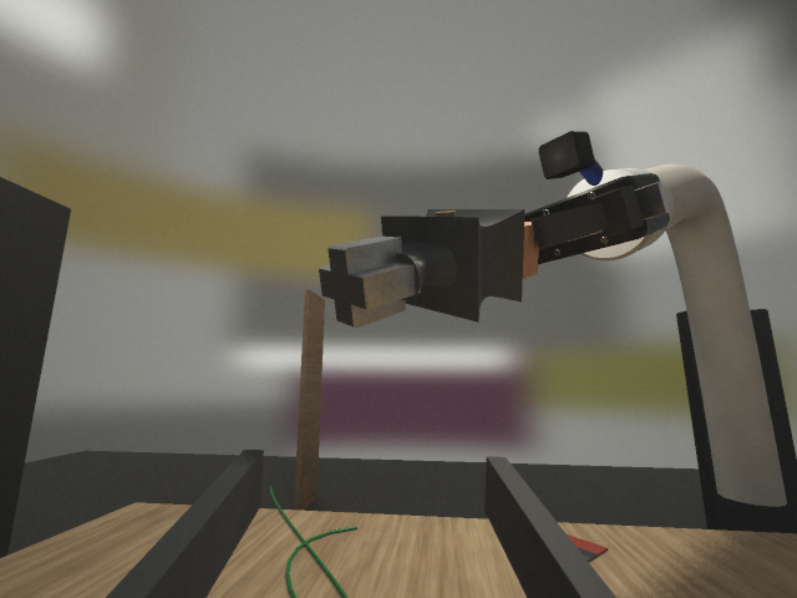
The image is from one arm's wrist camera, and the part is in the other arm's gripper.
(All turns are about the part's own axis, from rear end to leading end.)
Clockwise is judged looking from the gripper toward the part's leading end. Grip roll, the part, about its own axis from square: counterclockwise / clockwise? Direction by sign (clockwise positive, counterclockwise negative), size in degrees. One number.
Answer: -20
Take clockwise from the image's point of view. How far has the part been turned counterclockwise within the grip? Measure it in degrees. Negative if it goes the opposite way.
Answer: -20
